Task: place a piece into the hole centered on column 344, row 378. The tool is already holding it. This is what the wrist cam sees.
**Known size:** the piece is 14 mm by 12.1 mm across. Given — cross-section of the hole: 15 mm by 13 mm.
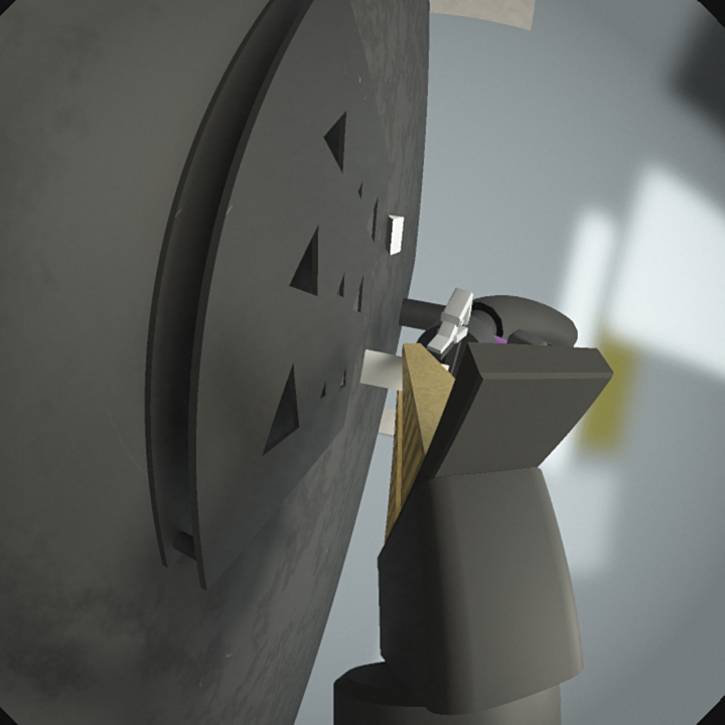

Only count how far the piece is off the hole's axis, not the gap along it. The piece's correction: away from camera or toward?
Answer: Away from the camera.
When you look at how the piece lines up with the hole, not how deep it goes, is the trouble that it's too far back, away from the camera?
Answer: No
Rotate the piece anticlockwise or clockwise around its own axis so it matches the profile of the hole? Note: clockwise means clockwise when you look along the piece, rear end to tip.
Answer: clockwise
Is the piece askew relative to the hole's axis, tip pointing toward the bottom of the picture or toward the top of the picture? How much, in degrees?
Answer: down, 1°
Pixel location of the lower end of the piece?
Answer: (364, 364)
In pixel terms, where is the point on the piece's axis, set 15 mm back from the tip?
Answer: (399, 370)
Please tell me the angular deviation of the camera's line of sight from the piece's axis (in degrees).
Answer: 84°
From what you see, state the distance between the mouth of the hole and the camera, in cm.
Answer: 14.9 cm
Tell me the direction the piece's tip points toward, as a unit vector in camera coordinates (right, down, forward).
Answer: [-0.97, -0.19, 0.12]
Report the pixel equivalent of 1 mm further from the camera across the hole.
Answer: 0.4
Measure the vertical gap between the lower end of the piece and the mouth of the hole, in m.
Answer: 0.010 m
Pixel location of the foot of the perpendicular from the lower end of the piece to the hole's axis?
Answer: (365, 383)
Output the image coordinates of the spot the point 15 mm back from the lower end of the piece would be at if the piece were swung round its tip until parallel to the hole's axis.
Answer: (399, 371)
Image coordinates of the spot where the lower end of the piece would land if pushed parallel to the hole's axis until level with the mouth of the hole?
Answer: (340, 359)
